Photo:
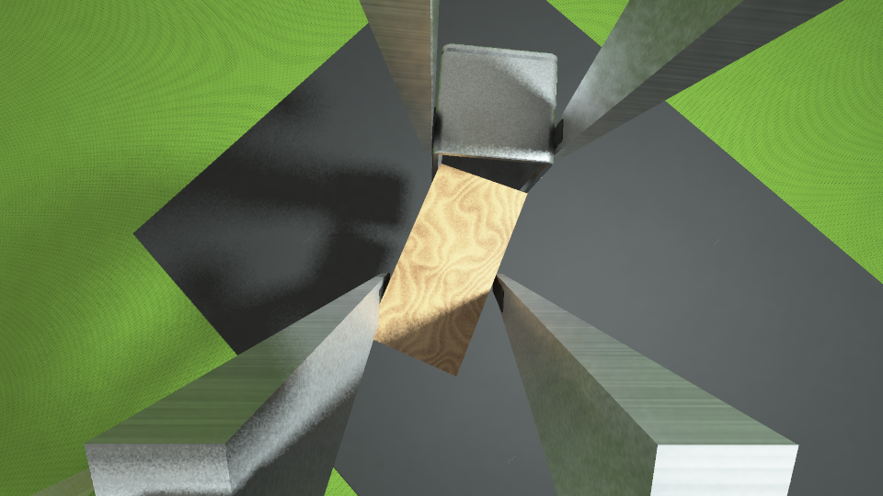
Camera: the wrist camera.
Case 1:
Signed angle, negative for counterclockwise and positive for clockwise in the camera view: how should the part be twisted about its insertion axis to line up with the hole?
8°
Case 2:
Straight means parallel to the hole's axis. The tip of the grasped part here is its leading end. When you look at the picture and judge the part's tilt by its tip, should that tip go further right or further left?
The tip should go further left.
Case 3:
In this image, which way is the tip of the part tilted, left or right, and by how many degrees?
Right, 17 degrees
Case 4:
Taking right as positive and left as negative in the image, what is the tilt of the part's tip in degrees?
17°
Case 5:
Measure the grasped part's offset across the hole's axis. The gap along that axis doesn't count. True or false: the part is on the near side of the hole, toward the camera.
False
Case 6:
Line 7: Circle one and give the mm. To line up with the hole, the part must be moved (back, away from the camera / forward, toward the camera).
Forward, toward the camera, 3.0 mm
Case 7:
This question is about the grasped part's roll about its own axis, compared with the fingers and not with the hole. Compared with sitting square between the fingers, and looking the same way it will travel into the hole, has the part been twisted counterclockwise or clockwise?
counterclockwise
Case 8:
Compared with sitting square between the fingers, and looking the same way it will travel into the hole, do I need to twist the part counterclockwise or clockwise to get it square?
clockwise
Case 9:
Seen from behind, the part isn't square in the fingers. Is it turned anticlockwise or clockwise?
anticlockwise
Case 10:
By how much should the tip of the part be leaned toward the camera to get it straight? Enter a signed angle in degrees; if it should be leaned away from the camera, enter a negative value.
2°
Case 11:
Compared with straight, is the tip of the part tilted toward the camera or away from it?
The tip is tilted 2° away from the camera.
